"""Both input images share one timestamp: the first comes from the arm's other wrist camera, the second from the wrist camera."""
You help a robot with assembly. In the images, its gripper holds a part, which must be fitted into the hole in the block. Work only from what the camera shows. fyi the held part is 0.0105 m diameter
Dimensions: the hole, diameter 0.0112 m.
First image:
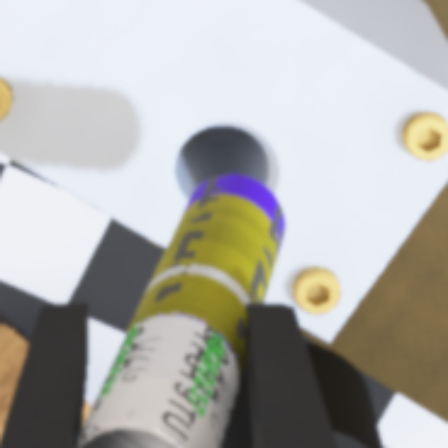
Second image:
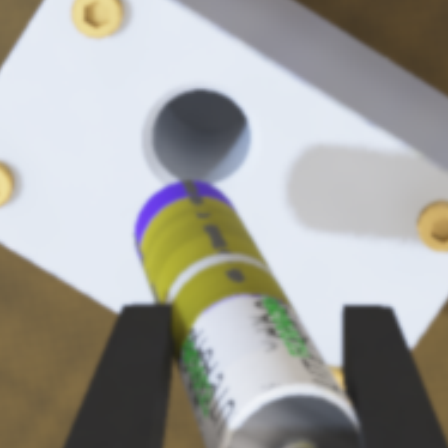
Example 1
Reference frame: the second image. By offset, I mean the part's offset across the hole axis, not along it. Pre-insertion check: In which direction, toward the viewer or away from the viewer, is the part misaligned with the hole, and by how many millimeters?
Away from the viewer, 3.4 mm

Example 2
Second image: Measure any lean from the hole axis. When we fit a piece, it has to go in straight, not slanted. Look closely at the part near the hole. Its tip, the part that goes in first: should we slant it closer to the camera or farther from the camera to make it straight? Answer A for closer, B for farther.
A

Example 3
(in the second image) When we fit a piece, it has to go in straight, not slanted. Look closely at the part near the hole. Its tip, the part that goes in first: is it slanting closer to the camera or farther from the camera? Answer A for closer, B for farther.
B

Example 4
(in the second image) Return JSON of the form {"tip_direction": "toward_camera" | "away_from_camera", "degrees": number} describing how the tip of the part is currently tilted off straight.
{"tip_direction": "away_from_camera", "degrees": 2}

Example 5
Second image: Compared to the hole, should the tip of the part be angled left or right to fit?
Right.

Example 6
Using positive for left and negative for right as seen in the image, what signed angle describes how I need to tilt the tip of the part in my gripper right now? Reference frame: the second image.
-12°

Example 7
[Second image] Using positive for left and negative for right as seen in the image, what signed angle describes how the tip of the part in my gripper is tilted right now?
12°
